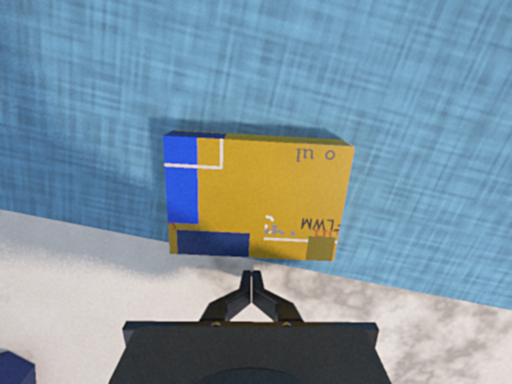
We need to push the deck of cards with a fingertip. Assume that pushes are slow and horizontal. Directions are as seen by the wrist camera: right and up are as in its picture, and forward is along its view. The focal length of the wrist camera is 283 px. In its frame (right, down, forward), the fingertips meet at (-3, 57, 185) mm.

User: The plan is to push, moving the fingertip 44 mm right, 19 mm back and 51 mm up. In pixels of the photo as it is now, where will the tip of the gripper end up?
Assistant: (325, 201)

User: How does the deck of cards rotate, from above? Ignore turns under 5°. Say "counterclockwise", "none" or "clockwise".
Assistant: counterclockwise
